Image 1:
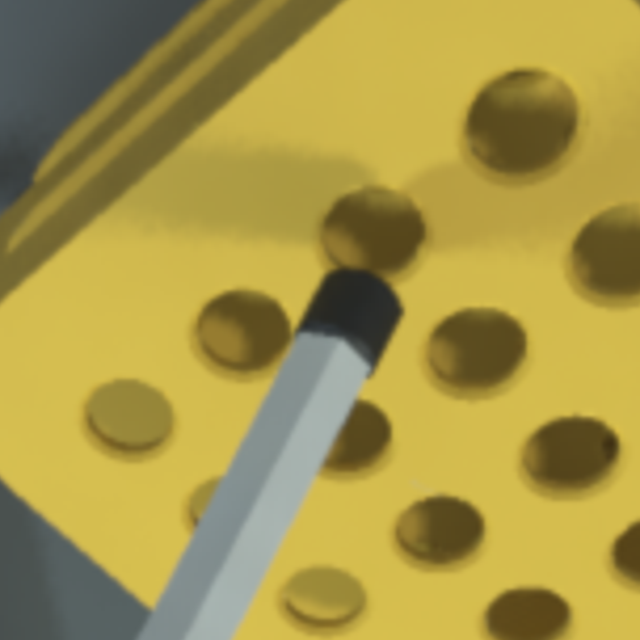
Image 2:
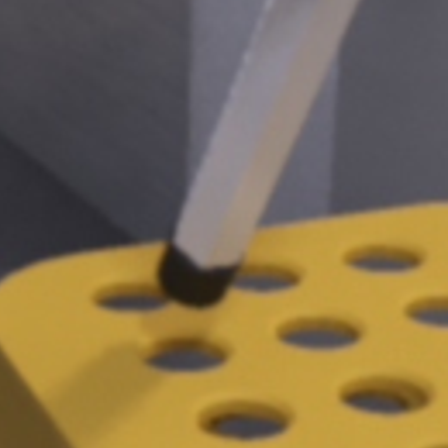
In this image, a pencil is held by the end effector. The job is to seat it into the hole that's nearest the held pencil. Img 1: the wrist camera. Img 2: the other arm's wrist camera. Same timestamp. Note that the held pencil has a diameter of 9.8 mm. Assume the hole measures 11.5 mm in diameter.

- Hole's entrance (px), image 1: (372, 238)
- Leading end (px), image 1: (365, 291)
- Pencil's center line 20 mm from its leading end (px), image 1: (287, 441)
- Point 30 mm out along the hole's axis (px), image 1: (357, 393)
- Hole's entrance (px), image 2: (183, 349)
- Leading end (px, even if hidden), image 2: (190, 283)
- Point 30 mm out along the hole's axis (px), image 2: (188, 132)
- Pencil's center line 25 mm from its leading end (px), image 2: (245, 155)
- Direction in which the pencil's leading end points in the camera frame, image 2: [-0.21, 0.51, 0.84]
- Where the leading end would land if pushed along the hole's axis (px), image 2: (188, 351)
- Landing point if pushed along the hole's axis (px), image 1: (369, 245)
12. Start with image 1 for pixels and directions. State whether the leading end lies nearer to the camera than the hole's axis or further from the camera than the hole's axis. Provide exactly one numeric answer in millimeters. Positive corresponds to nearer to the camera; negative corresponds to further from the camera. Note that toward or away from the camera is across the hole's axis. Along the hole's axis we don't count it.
-0.8
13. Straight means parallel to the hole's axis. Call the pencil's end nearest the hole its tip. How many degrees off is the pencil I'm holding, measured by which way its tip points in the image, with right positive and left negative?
19°
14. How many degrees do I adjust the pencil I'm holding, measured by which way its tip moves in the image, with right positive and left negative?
-19°
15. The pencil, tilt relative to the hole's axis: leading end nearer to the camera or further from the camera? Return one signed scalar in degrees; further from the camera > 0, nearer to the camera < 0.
-24
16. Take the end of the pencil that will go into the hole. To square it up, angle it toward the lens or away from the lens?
Away from the lens
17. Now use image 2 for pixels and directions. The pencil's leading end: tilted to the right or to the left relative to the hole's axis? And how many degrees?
14 degrees left
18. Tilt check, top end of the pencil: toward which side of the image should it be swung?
Left
